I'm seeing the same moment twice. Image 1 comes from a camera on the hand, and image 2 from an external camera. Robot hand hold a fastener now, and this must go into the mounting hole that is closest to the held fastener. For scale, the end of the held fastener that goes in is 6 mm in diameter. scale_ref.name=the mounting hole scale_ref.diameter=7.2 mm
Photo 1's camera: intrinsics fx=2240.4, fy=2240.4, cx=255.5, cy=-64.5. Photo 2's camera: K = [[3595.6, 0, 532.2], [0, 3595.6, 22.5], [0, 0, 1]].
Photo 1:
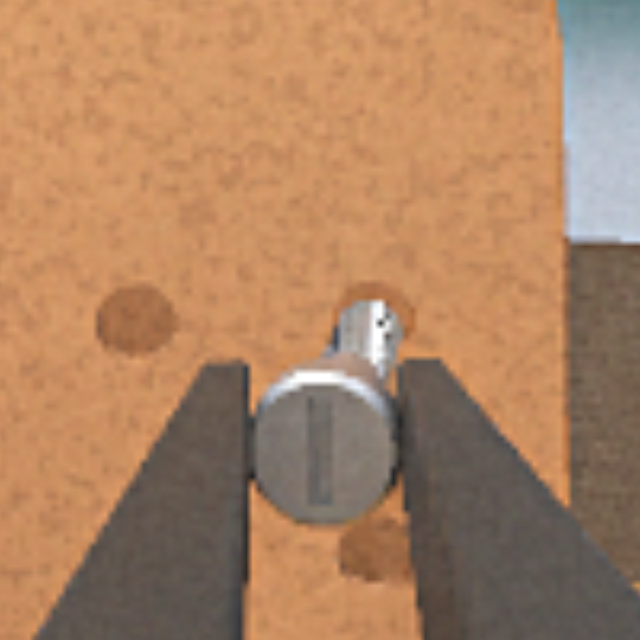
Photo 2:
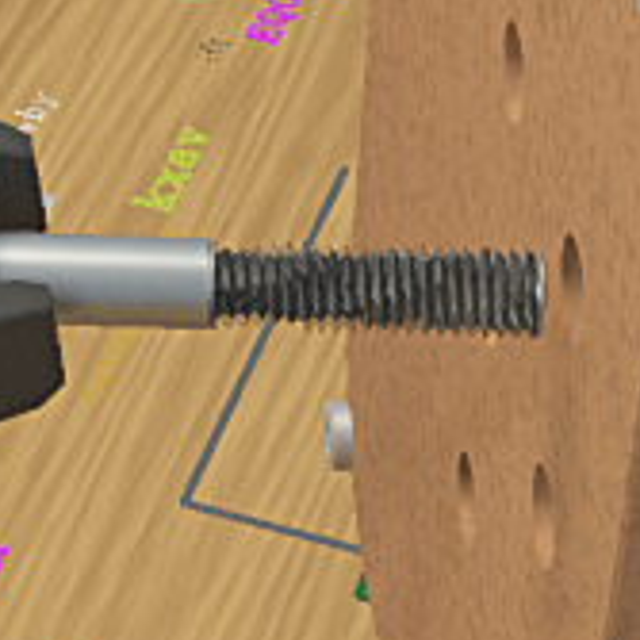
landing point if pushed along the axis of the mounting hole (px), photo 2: (570, 292)
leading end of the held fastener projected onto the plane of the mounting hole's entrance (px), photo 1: (368, 326)
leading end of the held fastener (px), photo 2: (541, 294)
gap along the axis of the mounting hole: 1.9 mm
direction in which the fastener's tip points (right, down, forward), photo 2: [0.99, 0.04, 0.10]
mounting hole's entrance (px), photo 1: (373, 319)
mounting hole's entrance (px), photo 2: (572, 289)
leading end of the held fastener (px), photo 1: (369, 331)
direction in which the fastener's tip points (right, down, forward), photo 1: [0.14, -0.04, 0.99]
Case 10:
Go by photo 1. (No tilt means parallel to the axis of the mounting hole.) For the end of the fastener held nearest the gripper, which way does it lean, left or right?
left
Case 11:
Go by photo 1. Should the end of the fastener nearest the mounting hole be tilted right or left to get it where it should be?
left
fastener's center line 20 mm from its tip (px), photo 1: (348, 384)
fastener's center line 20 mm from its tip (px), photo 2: (228, 284)
